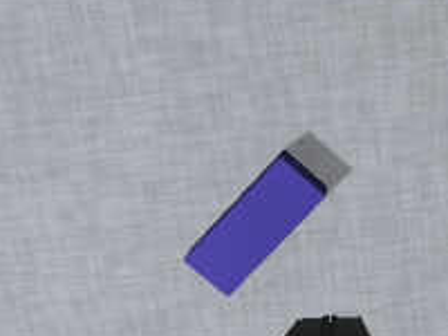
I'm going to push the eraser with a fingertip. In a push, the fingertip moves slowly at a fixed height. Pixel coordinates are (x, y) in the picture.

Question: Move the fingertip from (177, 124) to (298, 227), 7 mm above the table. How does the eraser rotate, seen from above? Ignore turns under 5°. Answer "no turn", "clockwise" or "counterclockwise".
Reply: clockwise
